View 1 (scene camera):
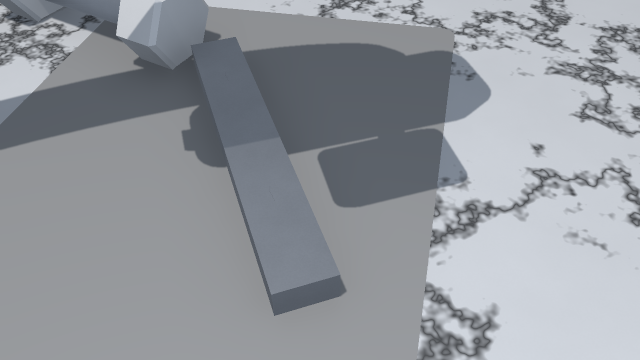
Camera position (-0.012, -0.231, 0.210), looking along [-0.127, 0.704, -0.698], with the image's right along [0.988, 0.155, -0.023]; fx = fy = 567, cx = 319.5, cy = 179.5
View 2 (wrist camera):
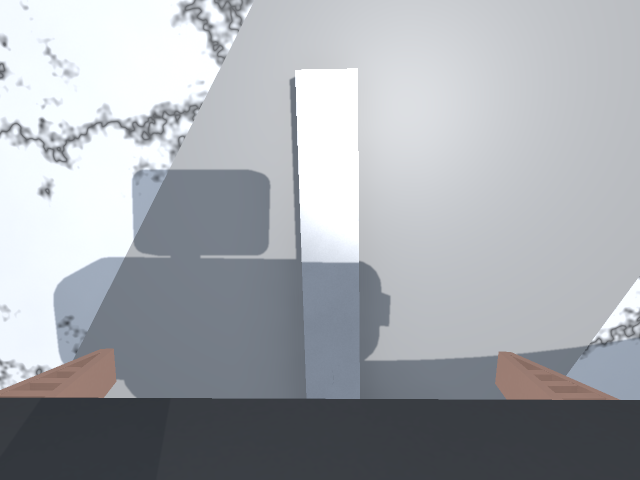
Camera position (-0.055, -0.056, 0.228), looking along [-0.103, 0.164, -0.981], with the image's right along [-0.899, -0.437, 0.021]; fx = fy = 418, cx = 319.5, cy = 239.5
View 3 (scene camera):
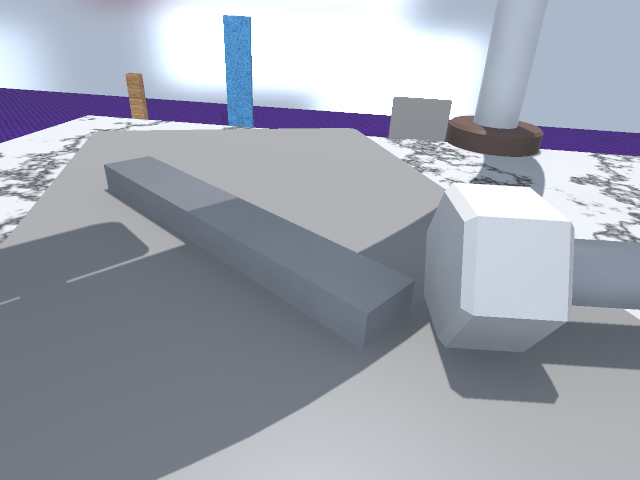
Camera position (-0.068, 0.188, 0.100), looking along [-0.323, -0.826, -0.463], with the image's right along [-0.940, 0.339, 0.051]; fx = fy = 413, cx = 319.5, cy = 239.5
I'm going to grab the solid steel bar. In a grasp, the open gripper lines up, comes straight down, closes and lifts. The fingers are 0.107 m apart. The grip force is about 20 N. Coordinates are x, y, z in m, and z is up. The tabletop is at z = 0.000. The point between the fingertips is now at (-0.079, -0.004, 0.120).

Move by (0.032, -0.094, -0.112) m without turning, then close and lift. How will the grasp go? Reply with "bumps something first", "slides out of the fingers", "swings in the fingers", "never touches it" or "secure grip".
swings in the fingers

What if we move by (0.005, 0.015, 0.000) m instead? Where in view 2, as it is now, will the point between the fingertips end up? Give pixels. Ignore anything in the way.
(270, 405)

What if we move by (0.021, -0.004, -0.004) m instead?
(247, 319)

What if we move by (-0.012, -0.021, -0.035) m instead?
(365, 281)

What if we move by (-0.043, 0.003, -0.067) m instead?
(392, 336)

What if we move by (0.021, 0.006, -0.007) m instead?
(233, 343)

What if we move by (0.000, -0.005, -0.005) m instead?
(315, 342)

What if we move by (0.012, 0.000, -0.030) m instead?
(278, 310)

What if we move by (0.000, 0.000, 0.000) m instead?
(309, 365)
